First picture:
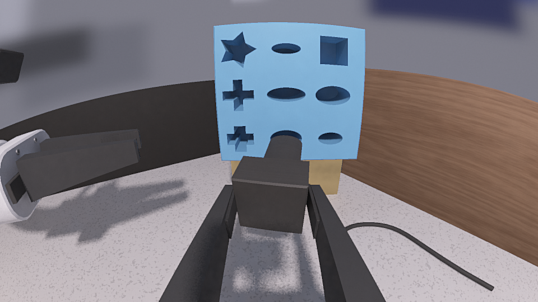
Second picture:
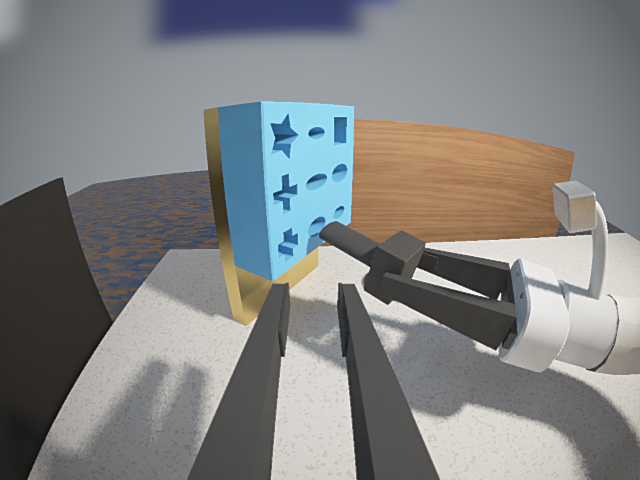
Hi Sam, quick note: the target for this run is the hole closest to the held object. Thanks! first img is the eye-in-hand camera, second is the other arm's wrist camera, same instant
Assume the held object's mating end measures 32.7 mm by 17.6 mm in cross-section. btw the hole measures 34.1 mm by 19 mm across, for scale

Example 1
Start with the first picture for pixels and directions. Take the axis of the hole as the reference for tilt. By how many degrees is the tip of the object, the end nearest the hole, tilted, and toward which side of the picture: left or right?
12° to the right
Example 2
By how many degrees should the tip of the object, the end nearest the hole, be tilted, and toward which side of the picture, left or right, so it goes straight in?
12° to the left
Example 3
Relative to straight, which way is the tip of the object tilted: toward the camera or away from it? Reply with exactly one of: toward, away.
toward
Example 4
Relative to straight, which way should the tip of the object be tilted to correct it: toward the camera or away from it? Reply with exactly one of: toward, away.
away
